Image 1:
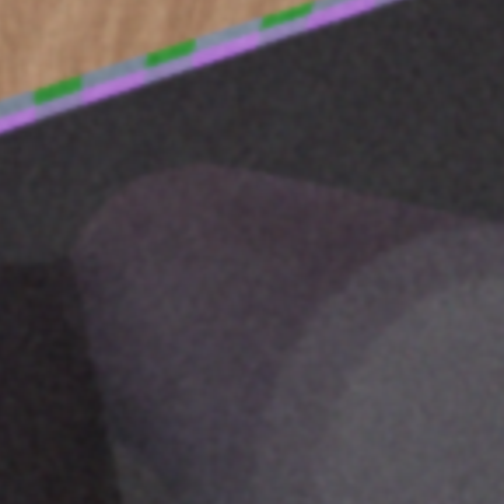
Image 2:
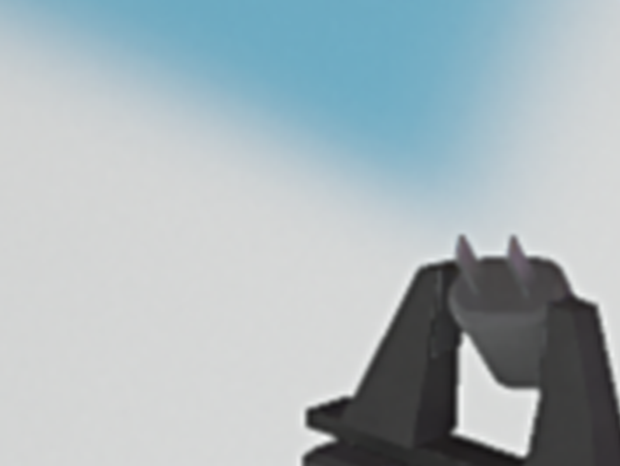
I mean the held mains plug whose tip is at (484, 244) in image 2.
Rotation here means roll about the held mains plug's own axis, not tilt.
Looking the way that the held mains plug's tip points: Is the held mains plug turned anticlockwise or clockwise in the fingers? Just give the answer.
clockwise

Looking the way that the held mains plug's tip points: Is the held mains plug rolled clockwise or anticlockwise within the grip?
clockwise

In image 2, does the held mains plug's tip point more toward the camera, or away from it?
toward
